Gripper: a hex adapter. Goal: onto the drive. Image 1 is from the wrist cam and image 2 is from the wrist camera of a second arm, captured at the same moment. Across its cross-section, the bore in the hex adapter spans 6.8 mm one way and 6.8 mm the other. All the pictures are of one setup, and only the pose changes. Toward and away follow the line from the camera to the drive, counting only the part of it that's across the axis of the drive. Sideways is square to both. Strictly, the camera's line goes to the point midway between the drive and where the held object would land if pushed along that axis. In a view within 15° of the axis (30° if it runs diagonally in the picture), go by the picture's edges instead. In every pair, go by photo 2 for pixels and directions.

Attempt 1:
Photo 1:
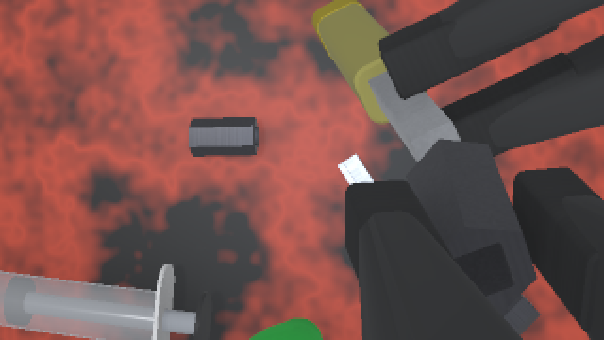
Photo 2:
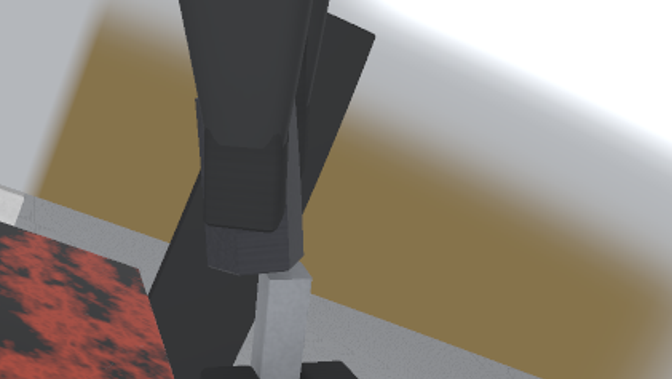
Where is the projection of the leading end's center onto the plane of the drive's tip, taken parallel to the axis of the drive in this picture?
[255, 271]

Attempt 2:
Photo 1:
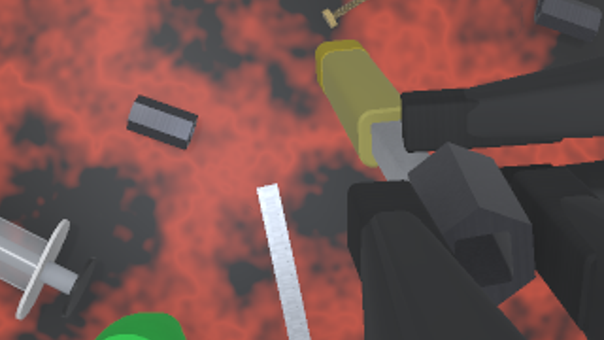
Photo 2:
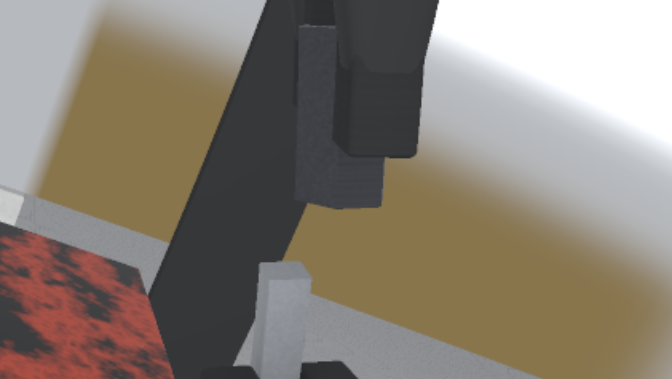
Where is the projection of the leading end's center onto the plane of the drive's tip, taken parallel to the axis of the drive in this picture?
[332, 269]

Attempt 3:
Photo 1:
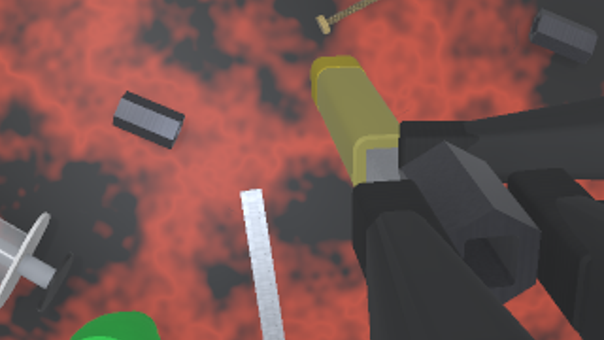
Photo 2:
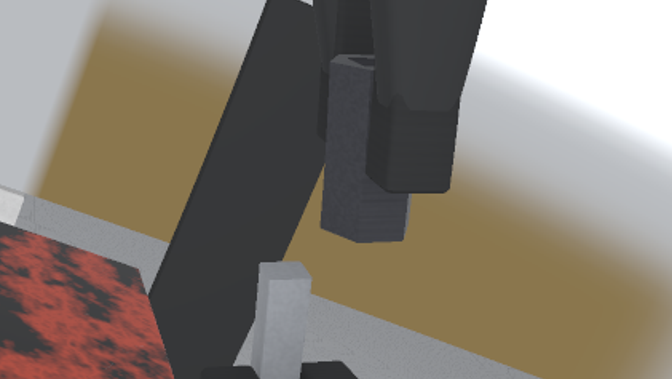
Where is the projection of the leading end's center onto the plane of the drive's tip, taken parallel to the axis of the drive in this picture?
[360, 268]

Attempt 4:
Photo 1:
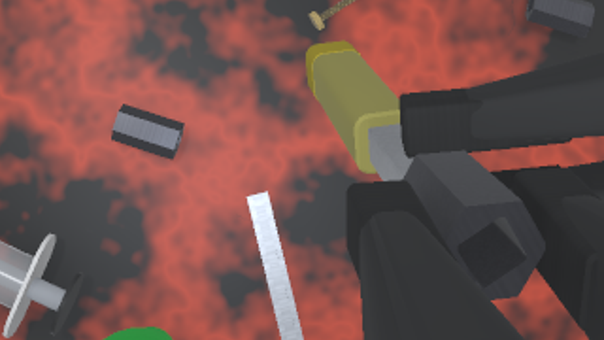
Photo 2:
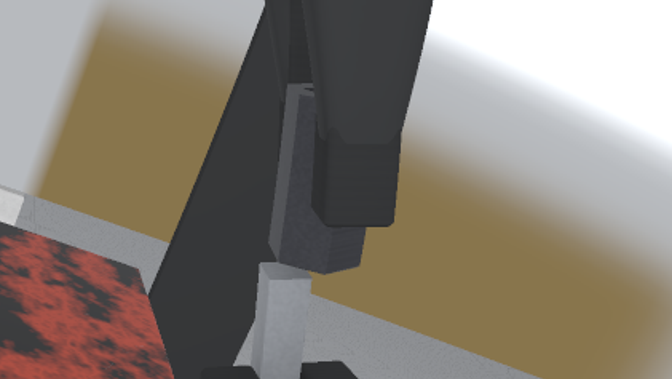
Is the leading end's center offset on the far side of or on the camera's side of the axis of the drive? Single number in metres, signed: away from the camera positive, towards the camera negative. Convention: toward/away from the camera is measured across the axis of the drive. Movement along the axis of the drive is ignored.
+0.002
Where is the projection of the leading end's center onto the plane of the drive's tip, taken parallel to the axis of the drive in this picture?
[311, 268]

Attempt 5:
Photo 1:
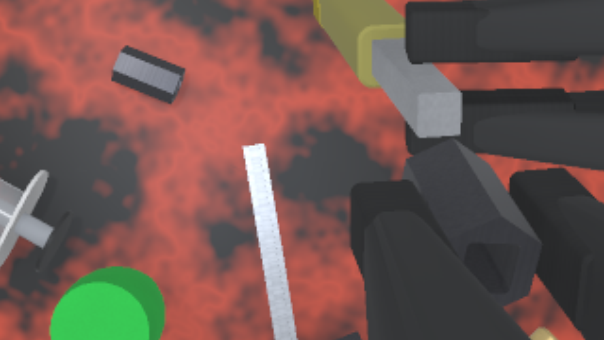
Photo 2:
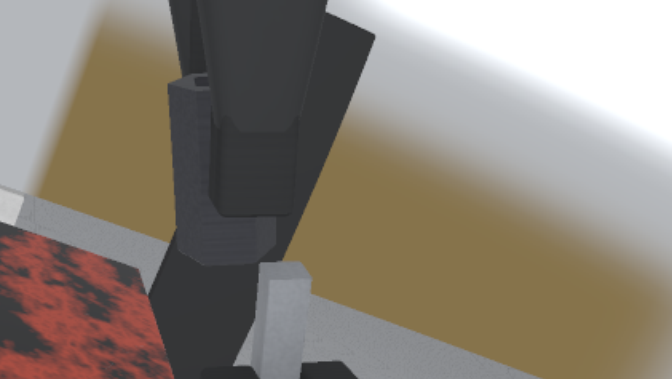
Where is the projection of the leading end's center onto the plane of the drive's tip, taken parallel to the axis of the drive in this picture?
[225, 271]

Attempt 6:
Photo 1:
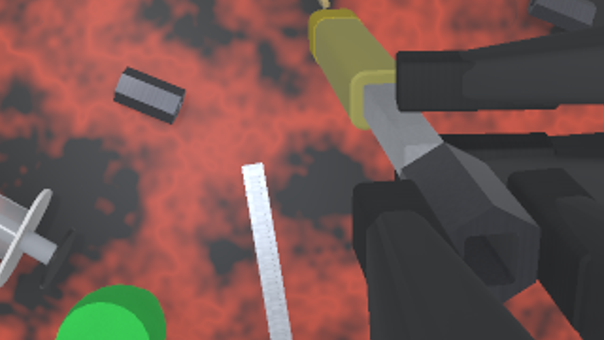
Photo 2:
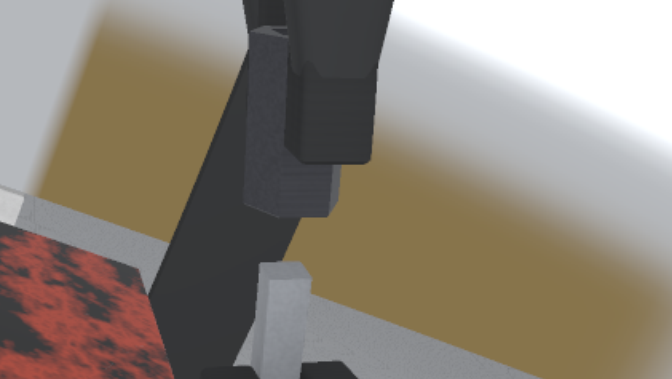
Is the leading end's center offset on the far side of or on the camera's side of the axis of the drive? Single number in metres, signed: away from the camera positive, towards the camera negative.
0.000
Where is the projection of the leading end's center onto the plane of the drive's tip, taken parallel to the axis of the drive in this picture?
[285, 270]
